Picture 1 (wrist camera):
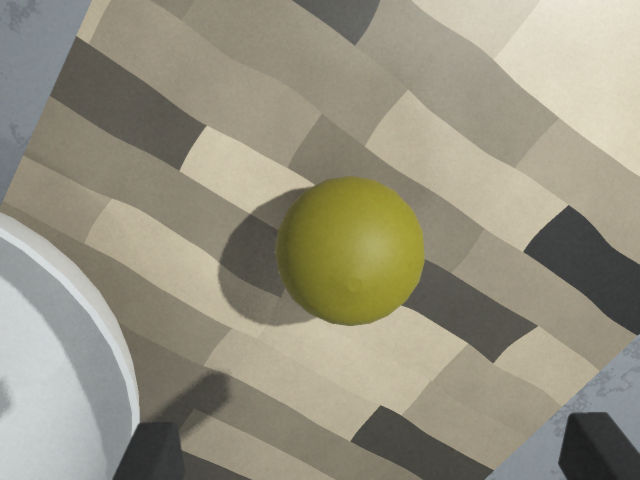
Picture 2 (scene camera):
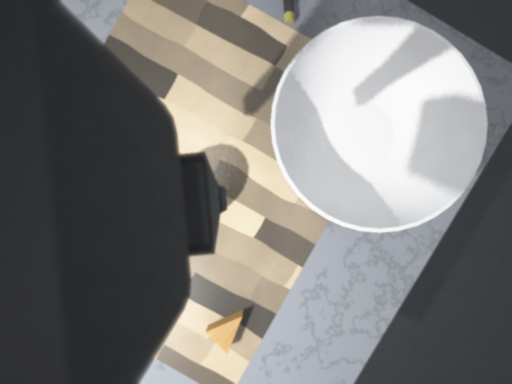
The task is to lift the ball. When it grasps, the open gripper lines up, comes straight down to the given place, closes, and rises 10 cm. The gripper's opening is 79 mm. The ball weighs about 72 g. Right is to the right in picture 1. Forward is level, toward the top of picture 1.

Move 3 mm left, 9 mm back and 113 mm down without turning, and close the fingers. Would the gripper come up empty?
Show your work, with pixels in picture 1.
Open fingertips: (243, 260) and (427, 256)
Their height above the table: 25 mm
Way in: clear.
The fingers overlap it by 36 mm from their tips.
Width at the pads: 61 mm
Once gripped, the pads press on it head-on.
Weight: about 72 g
Center of mass: (349, 250), 6 mm horizontally from the middle of where it's gripped
The pads can hold that.
Answer: No.
